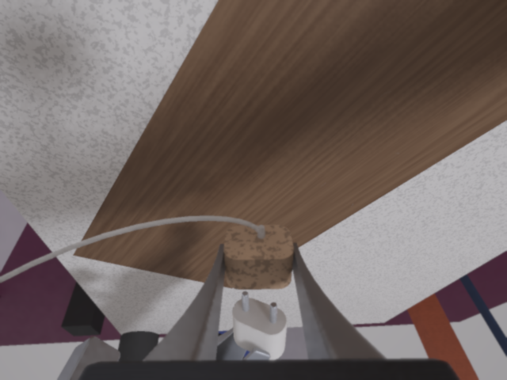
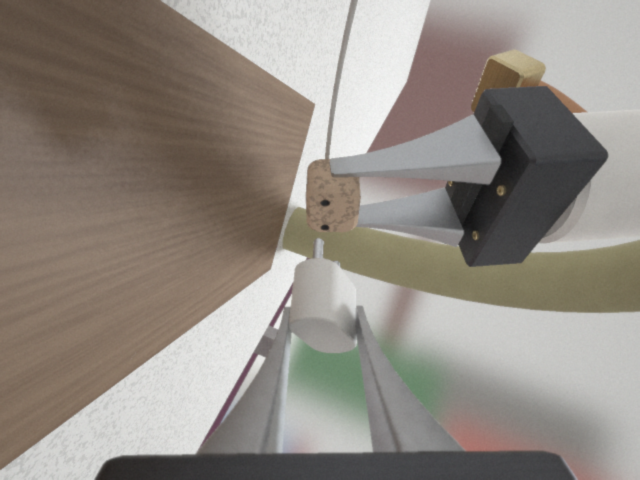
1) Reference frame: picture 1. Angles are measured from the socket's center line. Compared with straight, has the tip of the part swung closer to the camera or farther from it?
closer
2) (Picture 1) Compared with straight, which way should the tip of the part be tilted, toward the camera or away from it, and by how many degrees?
Away from the camera, 2°
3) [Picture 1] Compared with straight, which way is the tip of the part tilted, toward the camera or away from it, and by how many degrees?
Toward the camera, 2°
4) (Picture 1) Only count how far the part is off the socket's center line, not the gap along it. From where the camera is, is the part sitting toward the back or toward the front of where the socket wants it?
front
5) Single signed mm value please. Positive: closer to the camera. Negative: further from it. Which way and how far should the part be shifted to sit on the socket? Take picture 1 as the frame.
-1
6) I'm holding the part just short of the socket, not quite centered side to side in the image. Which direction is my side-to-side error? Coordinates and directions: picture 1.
Leftward.
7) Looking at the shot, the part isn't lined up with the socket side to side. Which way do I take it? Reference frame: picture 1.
Right
